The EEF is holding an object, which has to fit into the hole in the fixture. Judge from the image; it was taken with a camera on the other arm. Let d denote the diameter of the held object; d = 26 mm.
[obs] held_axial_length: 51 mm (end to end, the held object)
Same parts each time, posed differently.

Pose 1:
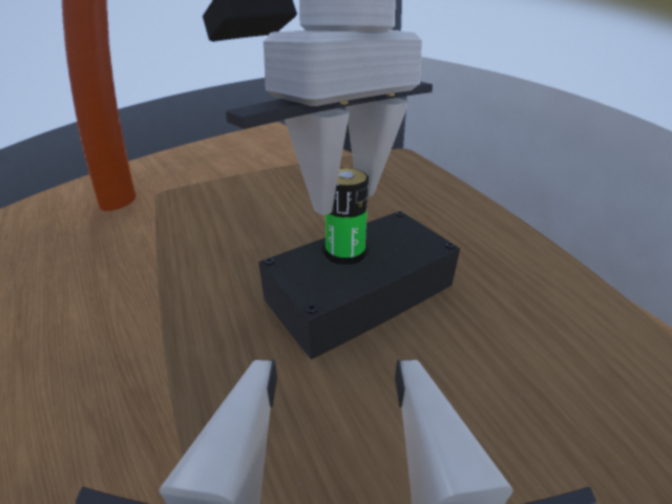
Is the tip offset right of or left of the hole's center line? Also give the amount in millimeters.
0.0 mm
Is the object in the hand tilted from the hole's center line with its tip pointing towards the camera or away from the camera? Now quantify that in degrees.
0 degrees
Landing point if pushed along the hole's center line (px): (345, 250)
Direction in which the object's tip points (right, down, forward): [0.00, 0.82, 0.57]
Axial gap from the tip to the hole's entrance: 3.0 mm

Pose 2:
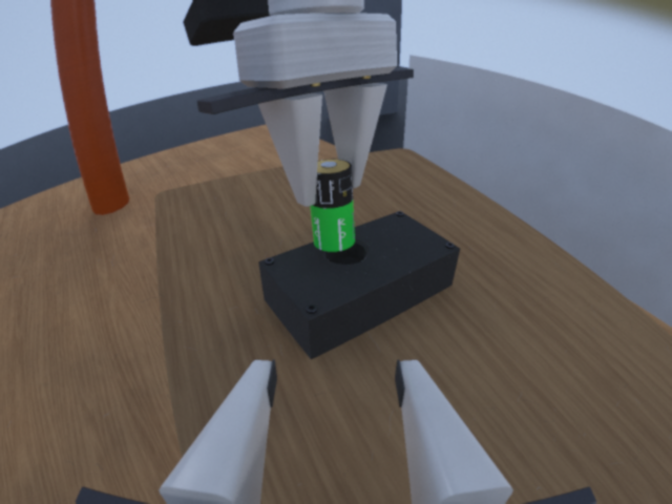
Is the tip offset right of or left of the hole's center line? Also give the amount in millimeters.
Left, 7.2 mm
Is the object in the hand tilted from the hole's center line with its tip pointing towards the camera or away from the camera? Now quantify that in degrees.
Towards, 3 degrees
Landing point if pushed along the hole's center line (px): (334, 255)
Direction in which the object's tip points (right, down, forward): [0.06, 0.85, 0.53]
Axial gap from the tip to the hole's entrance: 11.3 mm

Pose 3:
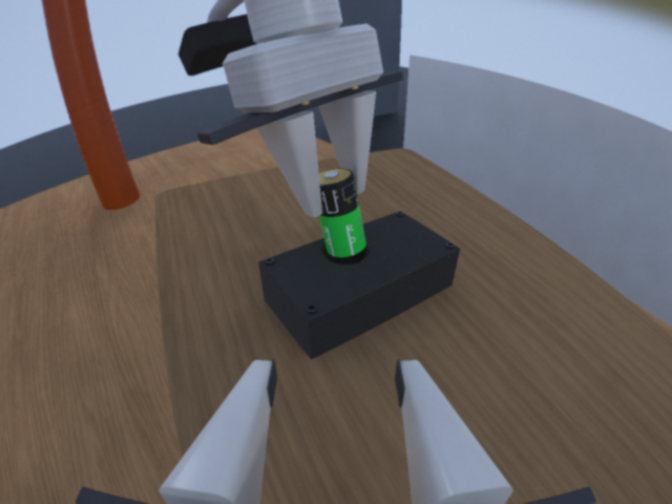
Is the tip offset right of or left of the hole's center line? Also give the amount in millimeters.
Right, 0.7 mm
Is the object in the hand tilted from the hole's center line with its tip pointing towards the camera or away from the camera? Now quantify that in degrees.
Towards, 3 degrees
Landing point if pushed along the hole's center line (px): (346, 249)
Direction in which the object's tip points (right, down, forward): [0.19, 0.83, 0.52]
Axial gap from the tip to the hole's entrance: 2.6 mm

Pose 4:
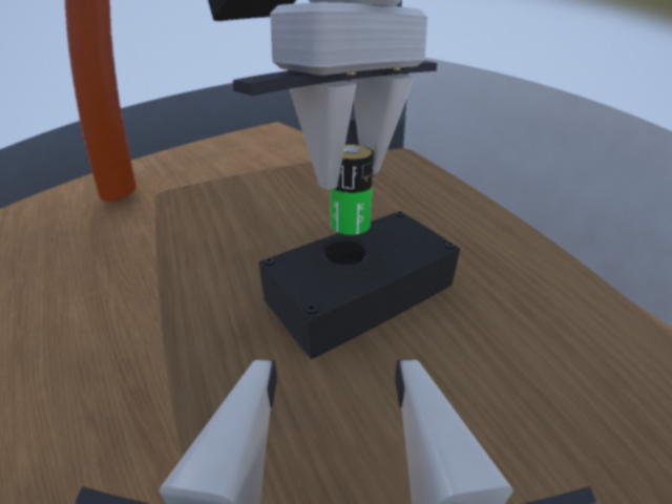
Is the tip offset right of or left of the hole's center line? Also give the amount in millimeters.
Right, 2.9 mm
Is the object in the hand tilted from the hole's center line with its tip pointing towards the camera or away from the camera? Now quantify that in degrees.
0 degrees
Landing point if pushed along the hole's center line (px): (349, 246)
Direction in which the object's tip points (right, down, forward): [0.00, 0.82, 0.57]
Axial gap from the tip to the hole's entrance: 17.0 mm

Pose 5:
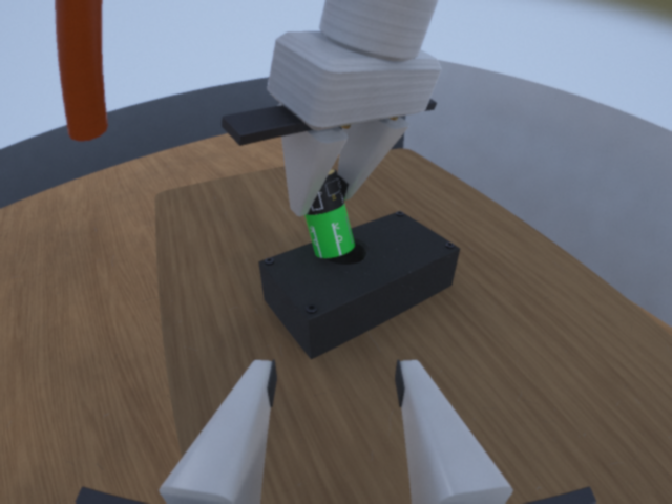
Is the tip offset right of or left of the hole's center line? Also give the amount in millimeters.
Left, 6.7 mm
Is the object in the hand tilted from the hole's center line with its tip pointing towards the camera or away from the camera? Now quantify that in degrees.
Towards, 12 degrees
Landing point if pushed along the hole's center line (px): (335, 254)
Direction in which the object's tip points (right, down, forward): [0.23, 0.90, 0.38]
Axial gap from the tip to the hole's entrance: 3.9 mm

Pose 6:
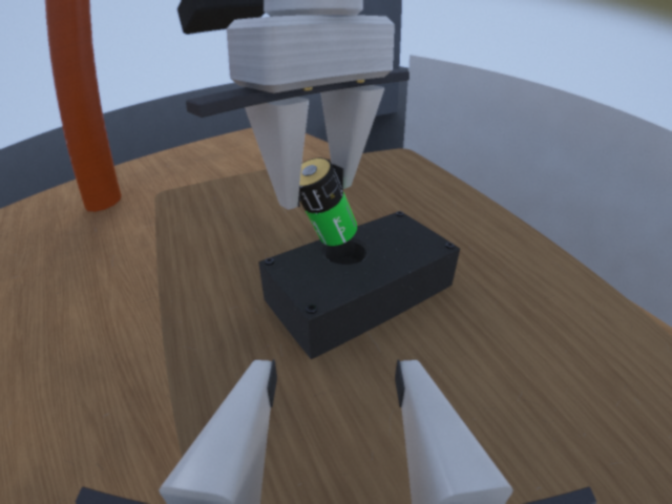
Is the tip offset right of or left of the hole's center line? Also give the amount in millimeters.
Left, 4.9 mm
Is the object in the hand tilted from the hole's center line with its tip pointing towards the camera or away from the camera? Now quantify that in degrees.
Away, 14 degrees
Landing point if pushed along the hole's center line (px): (338, 248)
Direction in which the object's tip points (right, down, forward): [0.32, 0.63, 0.71]
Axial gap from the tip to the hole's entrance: 13.6 mm

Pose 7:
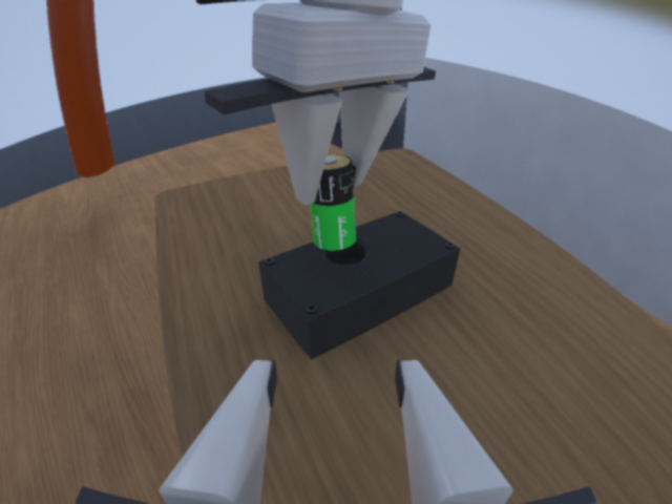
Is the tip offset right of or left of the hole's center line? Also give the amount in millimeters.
Left, 6.7 mm
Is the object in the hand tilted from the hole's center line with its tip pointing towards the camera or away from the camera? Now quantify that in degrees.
Towards, 2 degrees
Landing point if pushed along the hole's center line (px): (334, 260)
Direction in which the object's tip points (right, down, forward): [0.07, 0.84, 0.54]
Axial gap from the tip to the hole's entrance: 16.3 mm

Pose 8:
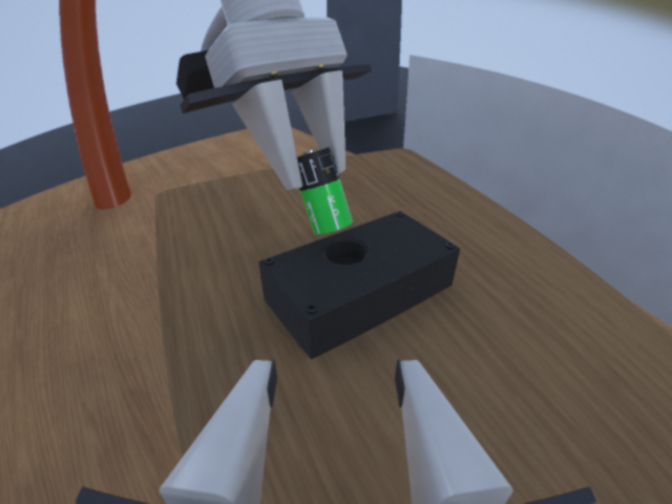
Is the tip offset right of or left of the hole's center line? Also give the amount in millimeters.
Left, 7.8 mm
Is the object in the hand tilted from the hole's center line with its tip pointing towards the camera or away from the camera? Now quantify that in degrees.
Towards, 20 degrees
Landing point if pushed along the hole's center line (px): (333, 248)
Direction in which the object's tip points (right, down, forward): [0.30, 0.92, 0.25]
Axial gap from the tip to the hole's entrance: 16.3 mm
